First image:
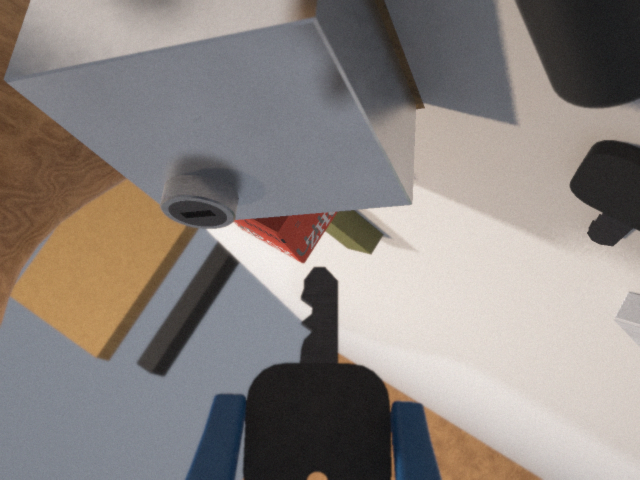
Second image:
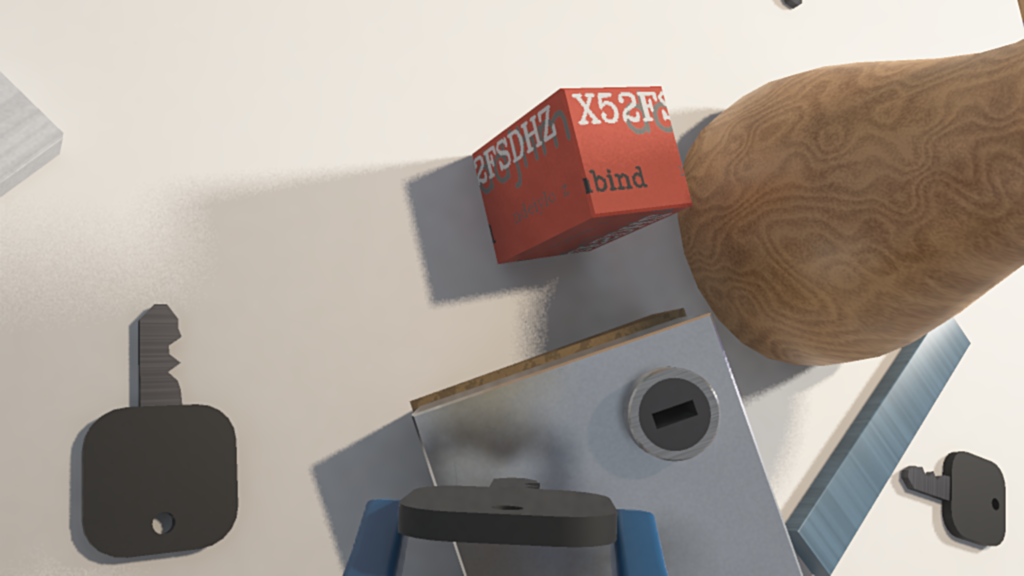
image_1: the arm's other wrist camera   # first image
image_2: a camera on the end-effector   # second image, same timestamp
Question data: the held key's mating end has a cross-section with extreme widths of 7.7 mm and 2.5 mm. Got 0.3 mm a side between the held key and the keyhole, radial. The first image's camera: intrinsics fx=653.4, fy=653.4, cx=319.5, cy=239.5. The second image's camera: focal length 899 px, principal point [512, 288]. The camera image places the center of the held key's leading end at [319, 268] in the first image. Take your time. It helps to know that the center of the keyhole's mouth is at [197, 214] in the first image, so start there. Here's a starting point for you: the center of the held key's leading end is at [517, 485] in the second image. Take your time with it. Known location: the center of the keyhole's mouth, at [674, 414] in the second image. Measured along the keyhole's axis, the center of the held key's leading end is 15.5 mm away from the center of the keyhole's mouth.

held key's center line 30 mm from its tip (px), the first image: [317, 418]
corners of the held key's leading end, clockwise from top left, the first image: [313, 266], [325, 266], [325, 270], [313, 270]
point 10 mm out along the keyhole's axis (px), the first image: [190, 253]
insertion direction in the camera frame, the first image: [0.09, -0.91, 0.39]
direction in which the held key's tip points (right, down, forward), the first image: [0.01, -0.93, 0.36]
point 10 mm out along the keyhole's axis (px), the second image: [687, 418]
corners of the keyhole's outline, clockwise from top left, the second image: [651, 413], [692, 399], [698, 414], [656, 429]
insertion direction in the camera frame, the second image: [-0.04, 0.07, 1.00]
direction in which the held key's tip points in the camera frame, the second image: [0.04, 0.11, 0.99]
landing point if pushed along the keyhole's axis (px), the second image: [513, 472]
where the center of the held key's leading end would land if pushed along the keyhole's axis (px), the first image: [325, 201]
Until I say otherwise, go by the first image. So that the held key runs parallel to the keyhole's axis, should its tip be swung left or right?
right
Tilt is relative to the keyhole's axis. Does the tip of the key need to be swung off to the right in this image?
Yes.
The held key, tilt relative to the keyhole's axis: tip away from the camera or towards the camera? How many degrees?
towards, 1°
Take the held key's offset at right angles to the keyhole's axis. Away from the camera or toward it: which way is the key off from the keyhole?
toward
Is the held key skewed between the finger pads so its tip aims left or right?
left
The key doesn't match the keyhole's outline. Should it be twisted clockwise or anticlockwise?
anticlockwise
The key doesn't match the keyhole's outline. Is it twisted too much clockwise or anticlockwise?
clockwise
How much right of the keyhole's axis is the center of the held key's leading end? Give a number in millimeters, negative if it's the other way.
27.9
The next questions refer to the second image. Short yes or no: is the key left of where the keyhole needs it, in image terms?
Yes
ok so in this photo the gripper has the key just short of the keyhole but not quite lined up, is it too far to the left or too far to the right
too far to the left
